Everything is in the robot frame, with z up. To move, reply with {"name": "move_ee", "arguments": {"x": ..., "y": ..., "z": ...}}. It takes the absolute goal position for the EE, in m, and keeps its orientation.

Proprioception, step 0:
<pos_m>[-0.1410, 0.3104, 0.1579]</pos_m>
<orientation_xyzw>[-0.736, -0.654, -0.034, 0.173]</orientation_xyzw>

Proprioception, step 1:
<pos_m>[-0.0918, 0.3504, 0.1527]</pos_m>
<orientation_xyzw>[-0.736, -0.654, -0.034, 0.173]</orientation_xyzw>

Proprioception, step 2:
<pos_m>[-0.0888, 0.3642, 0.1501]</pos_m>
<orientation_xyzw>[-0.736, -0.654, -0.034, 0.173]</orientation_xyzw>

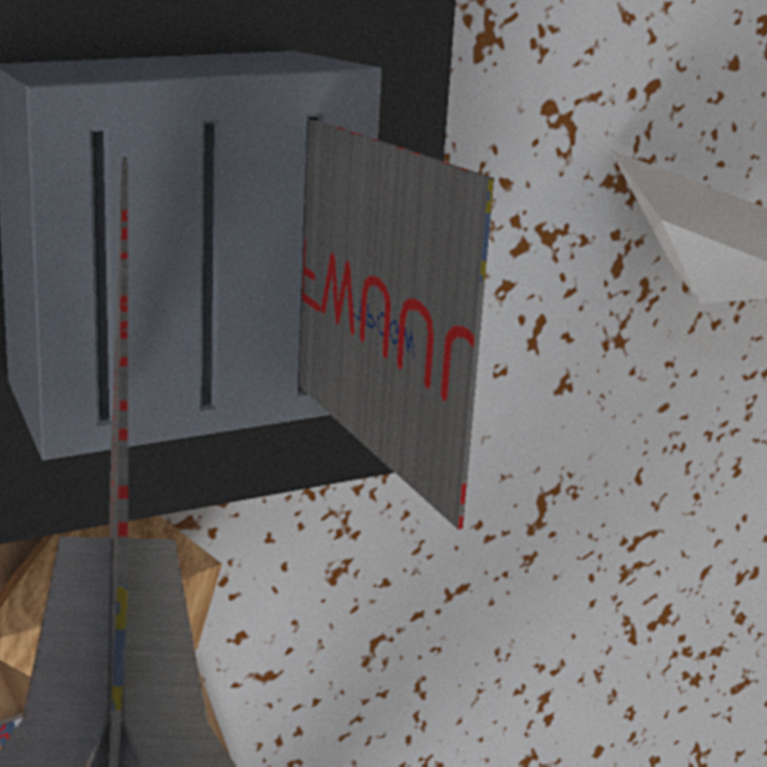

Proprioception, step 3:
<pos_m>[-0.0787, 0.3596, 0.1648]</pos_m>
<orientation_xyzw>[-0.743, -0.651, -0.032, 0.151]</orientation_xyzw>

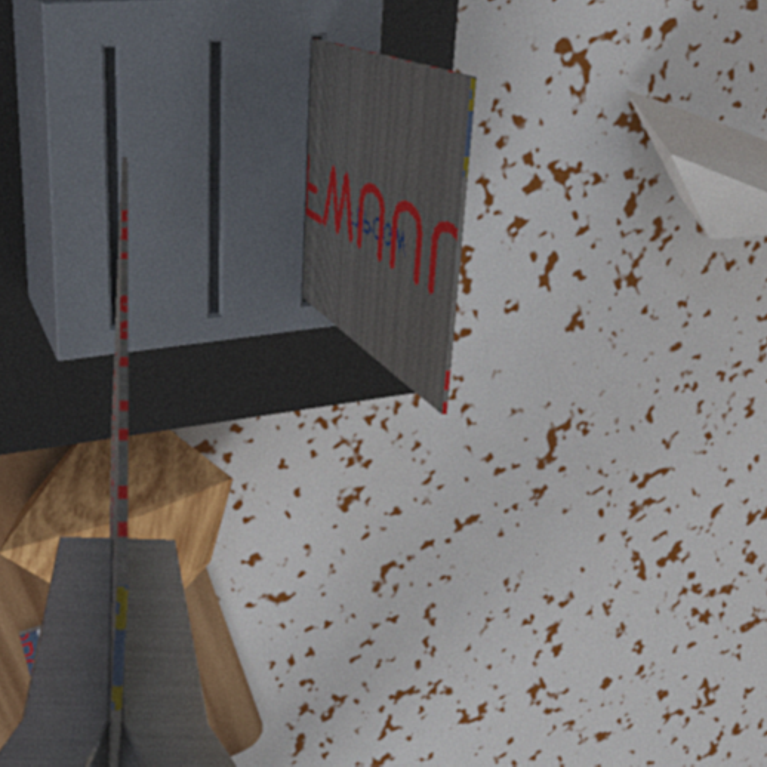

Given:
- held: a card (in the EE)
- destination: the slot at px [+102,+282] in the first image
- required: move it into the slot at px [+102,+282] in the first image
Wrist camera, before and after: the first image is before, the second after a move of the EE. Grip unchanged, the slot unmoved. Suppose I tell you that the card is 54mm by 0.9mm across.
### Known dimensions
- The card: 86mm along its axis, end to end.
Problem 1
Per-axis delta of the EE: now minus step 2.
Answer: [0.0101, -0.0046, 0.0147]

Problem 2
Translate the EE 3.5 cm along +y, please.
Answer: {"name": "move_ee", "arguments": {"x": -0.0787, "y": 0.3946, "z": 0.1648}}

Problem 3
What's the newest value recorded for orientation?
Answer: [-0.743, -0.651, -0.032, 0.151]
